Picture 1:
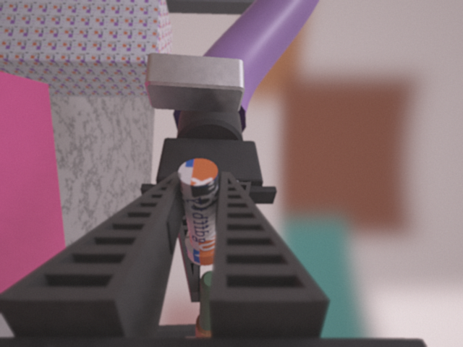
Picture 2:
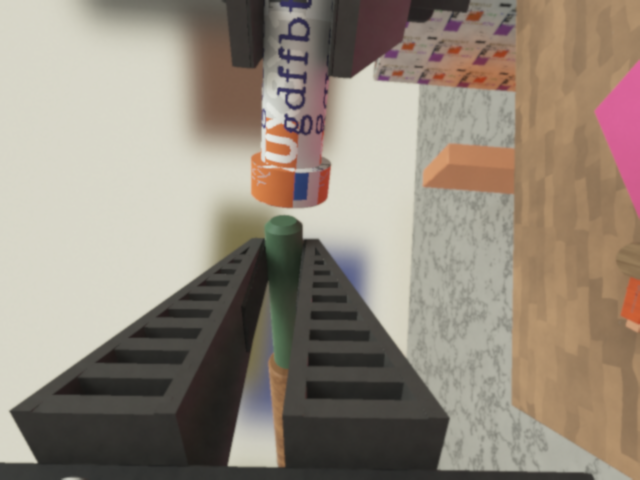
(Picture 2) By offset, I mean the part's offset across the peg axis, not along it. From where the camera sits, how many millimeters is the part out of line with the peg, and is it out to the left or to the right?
1.9 mm, to the right
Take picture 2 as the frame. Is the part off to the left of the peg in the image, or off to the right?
It's off to the right.
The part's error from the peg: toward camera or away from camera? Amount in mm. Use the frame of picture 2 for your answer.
Toward camera, 9.7 mm.
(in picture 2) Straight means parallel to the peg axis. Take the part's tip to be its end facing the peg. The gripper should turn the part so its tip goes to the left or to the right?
So the tip goes to the right.
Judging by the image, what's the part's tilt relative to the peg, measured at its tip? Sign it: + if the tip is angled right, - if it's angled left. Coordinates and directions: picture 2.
-5°
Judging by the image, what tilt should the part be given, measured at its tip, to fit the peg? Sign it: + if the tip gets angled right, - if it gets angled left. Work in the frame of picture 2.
5°
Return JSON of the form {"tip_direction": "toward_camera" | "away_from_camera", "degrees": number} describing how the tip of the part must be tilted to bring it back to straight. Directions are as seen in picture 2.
{"tip_direction": "away_from_camera", "degrees": 2}
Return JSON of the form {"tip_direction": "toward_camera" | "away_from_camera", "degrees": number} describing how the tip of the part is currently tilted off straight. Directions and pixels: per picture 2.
{"tip_direction": "toward_camera", "degrees": 2}
